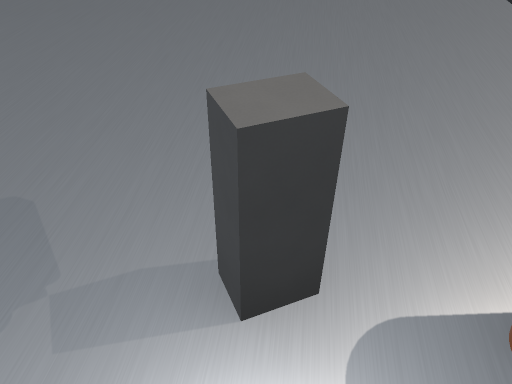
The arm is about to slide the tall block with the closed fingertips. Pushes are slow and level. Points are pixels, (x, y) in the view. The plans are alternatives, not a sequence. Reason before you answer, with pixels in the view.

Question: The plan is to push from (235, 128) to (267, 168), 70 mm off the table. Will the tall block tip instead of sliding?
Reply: Center of mass: (270, 206)
The push is 70 mm up, and the edge of the base is 16 mm past the center of mass.
Tipping takes table friction over about 0.2, and most tables have more.
Answer: Yes

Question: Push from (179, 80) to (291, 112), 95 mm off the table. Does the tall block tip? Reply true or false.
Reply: Center of mass: (270, 206)
The push is 95 mm up, and the edge of the base is 19 mm past the center of mass.
Tipping takes table friction over about 0.2, and most tables have more.
Answer: true
